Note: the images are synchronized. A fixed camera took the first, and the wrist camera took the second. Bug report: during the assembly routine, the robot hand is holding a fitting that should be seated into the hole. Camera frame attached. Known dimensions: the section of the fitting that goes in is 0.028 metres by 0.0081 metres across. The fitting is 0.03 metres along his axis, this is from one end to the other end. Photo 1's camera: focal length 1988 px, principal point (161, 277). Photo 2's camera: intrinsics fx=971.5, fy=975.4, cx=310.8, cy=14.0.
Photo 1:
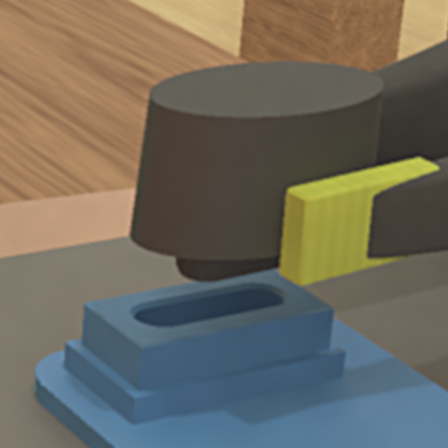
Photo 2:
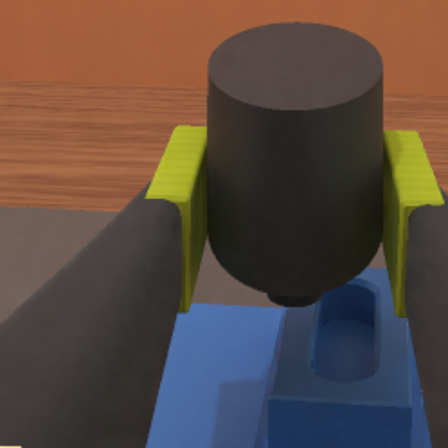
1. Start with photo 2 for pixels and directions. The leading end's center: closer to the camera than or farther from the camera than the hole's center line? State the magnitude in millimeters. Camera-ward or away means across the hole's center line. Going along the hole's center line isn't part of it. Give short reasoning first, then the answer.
Photo 2: leading end at (295, 260), hole at (346, 324)
Photo 1: leading end at (247, 263), hole at (210, 304)
Let g be the gap along the axis, d the offset away from photo 2's camera, and s the offset to the right in photo 2
s ≈ -7.6 mm
In photo 2 it looks 8.6 mm out along the axis: 0.87 g + 0.49 d + 0.01 s = 8.6
In photo 1 it looks 5.4 mm across the axis (right is positive): -0.78 d - 0.63 s = 5.4
Solving: g = 10.4 mm, d = -0.8 mm
Final answer: closer, 0.8 mm
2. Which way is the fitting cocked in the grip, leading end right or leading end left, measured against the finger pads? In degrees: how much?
right, 1°
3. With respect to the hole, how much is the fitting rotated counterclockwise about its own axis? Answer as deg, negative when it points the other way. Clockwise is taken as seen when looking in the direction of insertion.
5
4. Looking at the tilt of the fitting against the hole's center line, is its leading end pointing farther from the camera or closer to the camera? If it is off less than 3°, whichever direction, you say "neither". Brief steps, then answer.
If it were straight, the fitting would be seen about 64° from end-on
It's seen about 63° from end-on
Its top leans 64 - 63 = 1° closer to the camera, so its leading end points farther from the camera
Final answer: neither
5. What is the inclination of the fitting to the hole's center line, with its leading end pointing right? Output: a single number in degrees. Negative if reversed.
1
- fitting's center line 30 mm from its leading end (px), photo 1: (269, 89)
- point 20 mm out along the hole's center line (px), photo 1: (220, 194)
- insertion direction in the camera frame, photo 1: [-0.07, 0.91, 0.40]
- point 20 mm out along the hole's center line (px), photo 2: (349, 197)
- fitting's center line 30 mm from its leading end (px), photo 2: (295, 60)
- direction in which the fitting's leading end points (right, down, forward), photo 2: [0.00, 0.97, 0.22]
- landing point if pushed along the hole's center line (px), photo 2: (294, 325)
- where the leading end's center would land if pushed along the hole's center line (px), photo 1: (241, 320)
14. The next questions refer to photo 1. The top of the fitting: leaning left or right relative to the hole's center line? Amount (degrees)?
right, 1°
